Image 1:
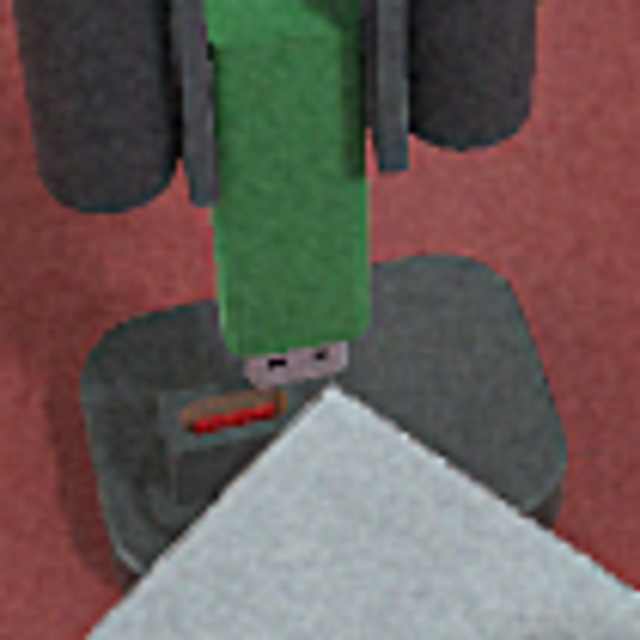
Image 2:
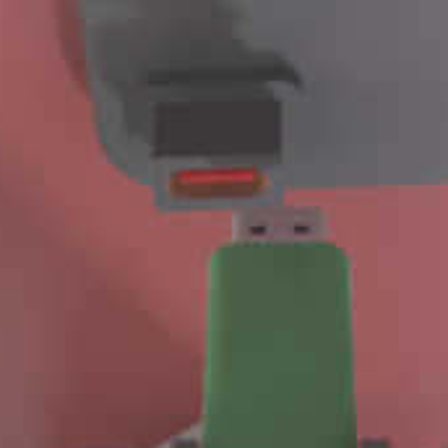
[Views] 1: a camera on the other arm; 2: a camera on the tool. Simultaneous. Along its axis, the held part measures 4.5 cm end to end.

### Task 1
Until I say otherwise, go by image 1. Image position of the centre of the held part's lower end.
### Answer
[297, 369]
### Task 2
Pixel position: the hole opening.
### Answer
[233, 410]
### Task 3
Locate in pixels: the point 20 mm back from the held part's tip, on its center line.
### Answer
[289, 221]
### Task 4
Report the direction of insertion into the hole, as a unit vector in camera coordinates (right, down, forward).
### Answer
[0.02, 0.72, 0.70]
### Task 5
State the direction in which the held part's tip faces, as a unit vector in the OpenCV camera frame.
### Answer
[0.02, 0.72, 0.70]
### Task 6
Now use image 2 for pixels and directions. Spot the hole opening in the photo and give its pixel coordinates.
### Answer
[217, 183]
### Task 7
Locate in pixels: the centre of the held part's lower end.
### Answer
[279, 217]
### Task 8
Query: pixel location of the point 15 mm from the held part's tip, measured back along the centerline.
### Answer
[279, 332]
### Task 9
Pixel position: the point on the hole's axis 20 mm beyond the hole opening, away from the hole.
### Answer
[212, 335]
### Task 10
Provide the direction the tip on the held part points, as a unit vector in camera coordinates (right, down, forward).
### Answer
[0.01, -0.76, 0.65]
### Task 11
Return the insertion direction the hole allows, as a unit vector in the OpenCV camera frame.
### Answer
[0.01, -0.76, 0.65]
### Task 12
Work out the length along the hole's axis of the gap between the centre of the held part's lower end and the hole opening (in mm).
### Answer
4.5 mm
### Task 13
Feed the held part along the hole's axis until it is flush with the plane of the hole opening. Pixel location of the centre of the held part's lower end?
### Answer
[279, 185]
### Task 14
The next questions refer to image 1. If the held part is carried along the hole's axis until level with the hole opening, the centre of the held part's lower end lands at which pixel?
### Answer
[298, 400]
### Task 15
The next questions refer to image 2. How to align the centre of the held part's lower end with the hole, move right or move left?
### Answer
Left
